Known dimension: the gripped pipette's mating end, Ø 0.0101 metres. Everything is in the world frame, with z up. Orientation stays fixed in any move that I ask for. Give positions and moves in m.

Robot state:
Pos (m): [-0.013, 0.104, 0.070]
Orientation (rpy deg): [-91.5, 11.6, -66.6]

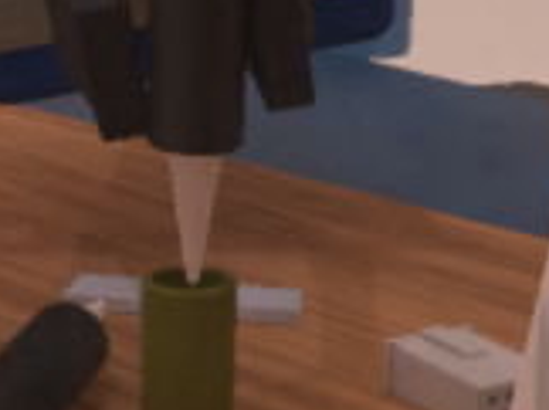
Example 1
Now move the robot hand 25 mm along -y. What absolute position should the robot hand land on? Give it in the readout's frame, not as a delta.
[-0.013, 0.079, 0.070]
